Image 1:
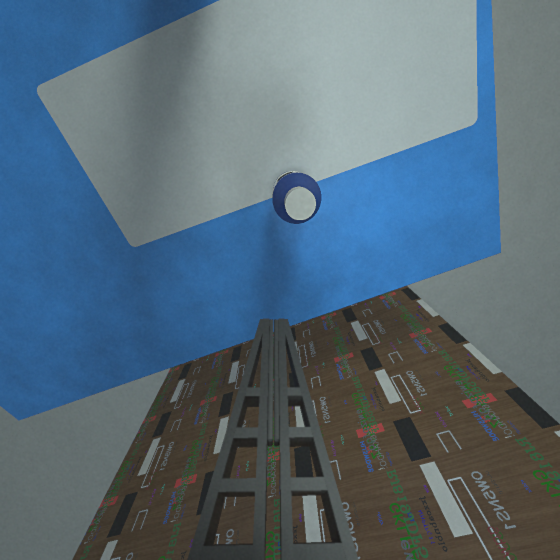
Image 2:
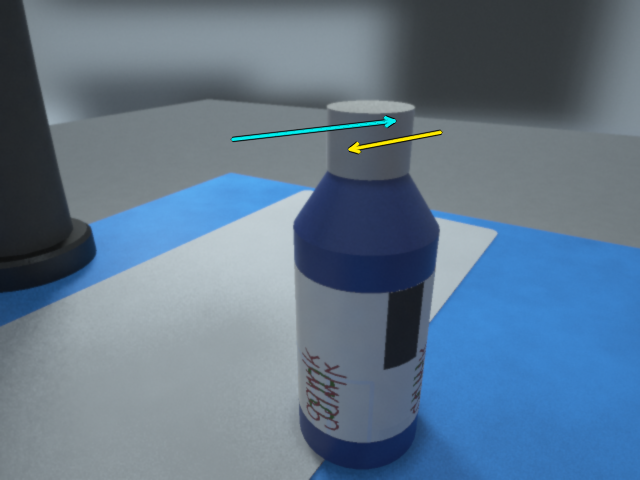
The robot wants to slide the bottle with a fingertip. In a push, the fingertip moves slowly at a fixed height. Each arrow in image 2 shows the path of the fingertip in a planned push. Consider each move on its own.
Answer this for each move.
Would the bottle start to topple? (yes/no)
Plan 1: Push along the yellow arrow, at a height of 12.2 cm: yes
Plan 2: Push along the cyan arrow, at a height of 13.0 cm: yes
